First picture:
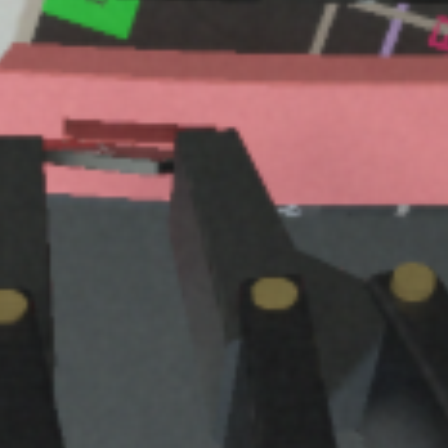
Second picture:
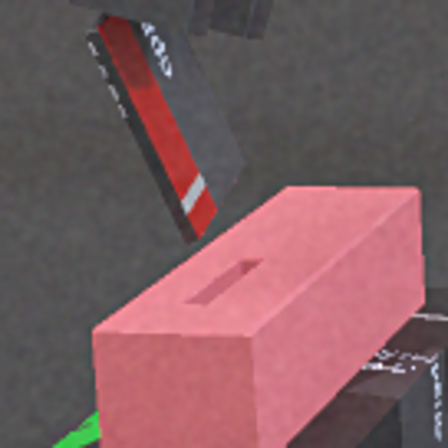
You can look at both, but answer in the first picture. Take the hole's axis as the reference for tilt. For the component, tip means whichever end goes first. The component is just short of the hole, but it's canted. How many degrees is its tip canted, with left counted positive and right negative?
-15°
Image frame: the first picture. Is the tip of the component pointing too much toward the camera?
No
